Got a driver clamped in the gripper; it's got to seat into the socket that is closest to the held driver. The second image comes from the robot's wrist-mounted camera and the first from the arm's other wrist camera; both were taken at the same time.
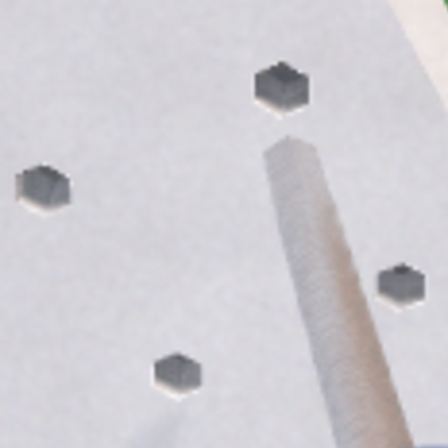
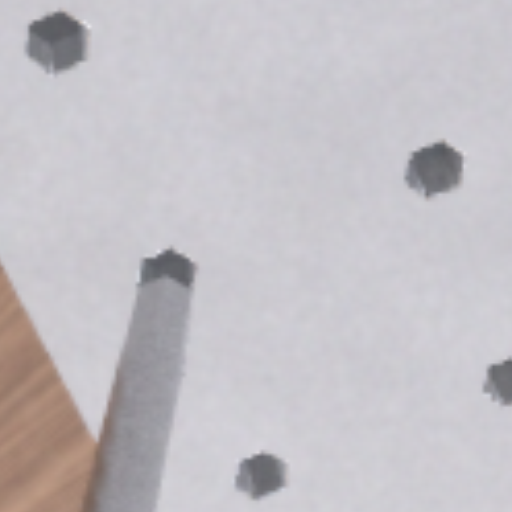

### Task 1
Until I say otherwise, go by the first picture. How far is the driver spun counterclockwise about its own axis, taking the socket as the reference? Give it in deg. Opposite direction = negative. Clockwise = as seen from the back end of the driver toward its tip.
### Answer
7
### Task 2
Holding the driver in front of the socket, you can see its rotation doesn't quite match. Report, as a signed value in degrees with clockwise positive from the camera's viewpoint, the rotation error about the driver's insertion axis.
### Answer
-7 degrees
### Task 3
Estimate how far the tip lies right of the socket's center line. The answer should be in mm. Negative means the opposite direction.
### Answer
2
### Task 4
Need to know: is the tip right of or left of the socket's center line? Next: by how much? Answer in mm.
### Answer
Right, 2 mm
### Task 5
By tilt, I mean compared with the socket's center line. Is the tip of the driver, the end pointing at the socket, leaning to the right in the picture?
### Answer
No
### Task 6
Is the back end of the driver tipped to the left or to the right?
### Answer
right
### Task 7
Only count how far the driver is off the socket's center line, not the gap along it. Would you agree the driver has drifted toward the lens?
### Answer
No
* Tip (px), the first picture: x=290, y=159
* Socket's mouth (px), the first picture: x=281, y=90
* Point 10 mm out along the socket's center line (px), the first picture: x=274, y=142
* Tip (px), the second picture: x=165, y=300
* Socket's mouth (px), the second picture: x=167, y=276
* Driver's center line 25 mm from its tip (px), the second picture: x=129, y=459
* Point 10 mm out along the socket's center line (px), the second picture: x=179, y=331
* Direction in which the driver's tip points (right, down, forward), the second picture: [0.13, -0.55, 0.82]
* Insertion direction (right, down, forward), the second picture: [-0.08, -0.56, 0.82]
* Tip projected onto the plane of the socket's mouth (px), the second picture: x=156, y=252
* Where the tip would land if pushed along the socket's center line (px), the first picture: x=296, y=113
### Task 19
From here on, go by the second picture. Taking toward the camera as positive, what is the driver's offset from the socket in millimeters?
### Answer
3 mm
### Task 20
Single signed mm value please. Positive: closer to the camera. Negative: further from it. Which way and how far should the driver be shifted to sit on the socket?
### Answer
-3
